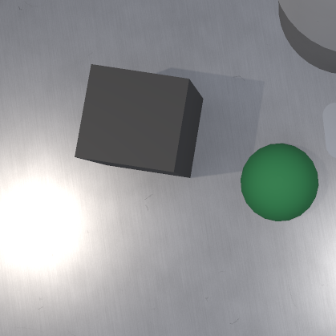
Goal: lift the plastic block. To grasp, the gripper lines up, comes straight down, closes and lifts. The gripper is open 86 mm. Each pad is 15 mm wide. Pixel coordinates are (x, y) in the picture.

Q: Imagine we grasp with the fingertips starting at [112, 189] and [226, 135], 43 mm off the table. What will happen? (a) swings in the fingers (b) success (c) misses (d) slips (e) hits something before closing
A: d
